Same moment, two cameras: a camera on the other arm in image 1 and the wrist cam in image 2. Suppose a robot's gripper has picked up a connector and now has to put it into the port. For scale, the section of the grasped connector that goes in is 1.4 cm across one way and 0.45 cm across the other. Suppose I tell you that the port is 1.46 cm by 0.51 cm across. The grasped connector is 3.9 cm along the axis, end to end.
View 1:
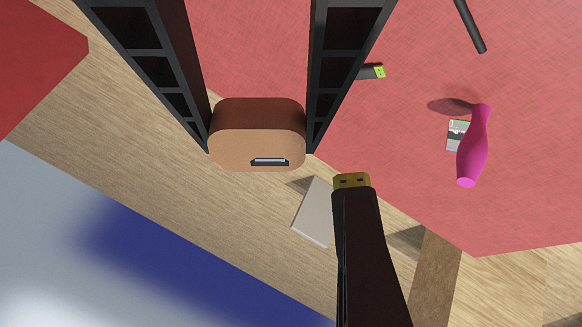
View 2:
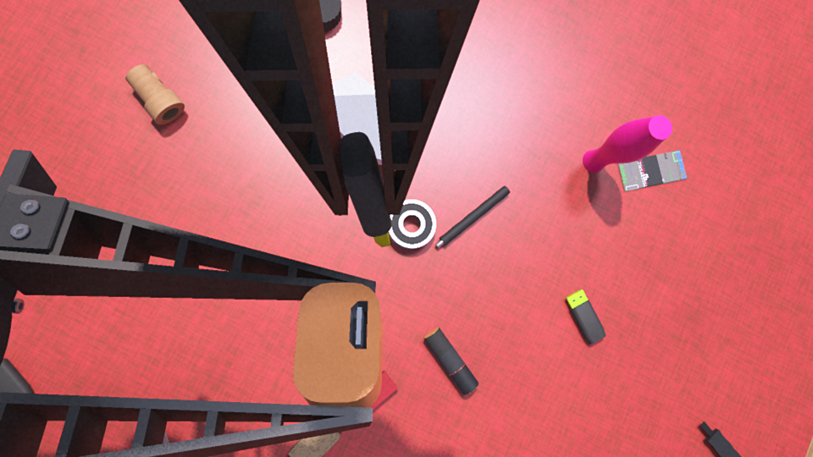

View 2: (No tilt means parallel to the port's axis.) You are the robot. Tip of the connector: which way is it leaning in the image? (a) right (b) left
a

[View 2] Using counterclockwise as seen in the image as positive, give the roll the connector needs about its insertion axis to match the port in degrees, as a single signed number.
-8

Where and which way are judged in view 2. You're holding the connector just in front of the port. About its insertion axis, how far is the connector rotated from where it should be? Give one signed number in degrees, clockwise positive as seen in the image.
-8°

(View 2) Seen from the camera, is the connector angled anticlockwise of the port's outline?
Yes

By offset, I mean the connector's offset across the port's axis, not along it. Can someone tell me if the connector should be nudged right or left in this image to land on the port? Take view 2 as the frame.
It should be nudged left.

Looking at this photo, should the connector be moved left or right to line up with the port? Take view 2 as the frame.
It should be moved left.

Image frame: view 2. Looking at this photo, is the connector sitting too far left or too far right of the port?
It's sitting too far right.

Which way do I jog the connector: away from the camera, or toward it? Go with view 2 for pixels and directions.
toward
